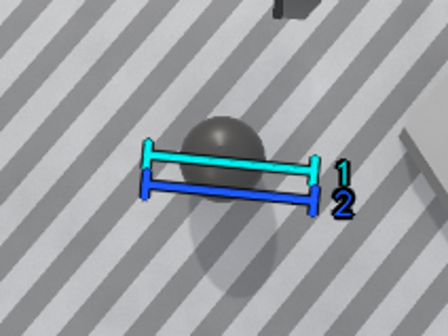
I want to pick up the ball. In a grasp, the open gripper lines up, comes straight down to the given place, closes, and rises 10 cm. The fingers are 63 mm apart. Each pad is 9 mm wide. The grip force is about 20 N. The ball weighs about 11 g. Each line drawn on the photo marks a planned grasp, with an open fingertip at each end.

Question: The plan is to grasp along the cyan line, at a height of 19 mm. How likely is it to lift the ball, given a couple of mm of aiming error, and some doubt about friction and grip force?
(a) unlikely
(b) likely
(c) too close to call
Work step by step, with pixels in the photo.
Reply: Open fingertips: (147, 154) and (314, 171)
Way in: clear.
The fingers overlap it by 14 mm from their tips.
Width at the pads: 31 mm
Once gripped, the pads press on it about 10° from head-on.
Weight: about 11 g
Center of mass: (222, 159), 2 mm horizontally from the middle of where it's gripped
The pads can hold that.
Answer: b
